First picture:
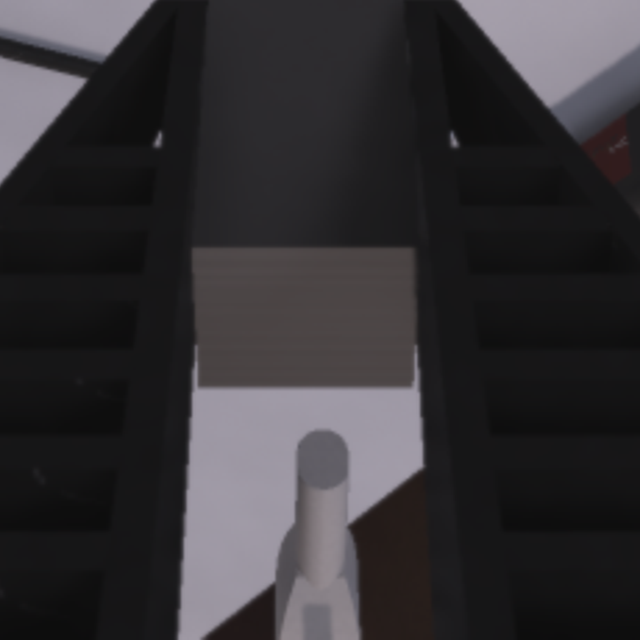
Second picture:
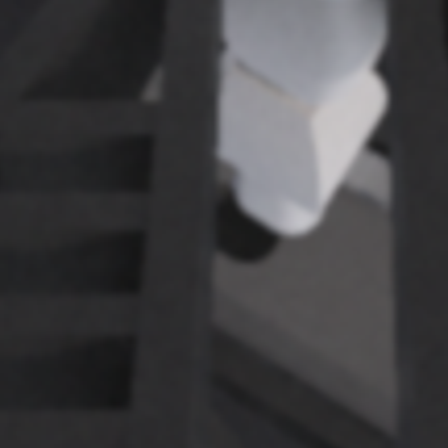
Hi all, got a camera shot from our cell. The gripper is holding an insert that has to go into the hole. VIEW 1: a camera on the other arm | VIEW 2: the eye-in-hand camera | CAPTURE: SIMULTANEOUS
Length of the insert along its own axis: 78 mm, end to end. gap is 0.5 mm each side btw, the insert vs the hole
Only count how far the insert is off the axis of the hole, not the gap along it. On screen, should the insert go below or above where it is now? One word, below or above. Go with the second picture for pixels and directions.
above

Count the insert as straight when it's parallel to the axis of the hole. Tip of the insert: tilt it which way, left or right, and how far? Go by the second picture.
1.6° to the right

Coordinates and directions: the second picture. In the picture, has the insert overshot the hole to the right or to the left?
It has overshot to the right.
